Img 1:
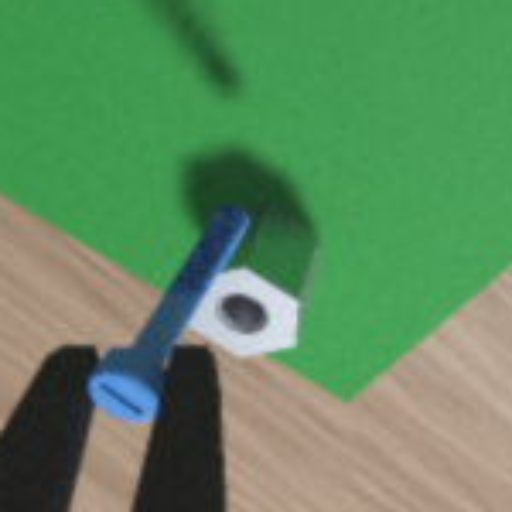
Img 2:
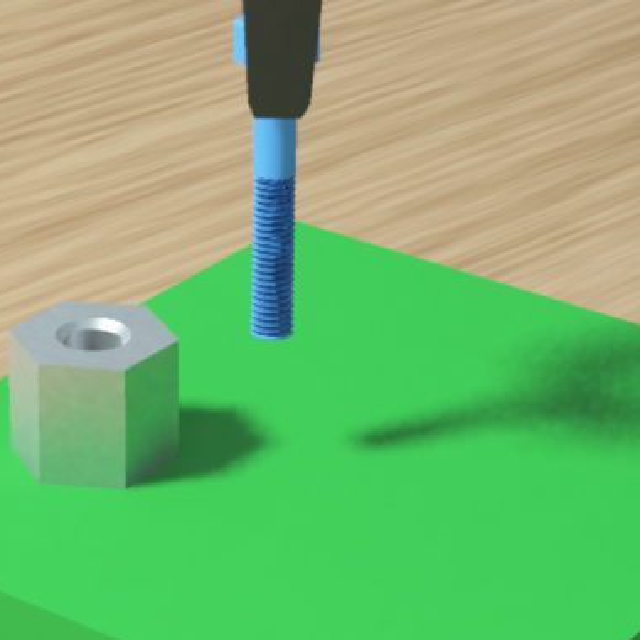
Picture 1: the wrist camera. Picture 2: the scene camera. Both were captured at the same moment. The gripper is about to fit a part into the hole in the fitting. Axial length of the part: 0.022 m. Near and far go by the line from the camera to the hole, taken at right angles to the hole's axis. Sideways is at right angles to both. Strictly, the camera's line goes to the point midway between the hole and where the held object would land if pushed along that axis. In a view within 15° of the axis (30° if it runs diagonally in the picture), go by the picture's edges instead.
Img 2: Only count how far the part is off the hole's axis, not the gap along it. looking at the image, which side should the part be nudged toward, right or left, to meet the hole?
left
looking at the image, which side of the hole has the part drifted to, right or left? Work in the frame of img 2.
right
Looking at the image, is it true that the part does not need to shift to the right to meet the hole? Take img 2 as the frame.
Yes
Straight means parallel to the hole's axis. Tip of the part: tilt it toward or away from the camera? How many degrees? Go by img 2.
Away, 8°
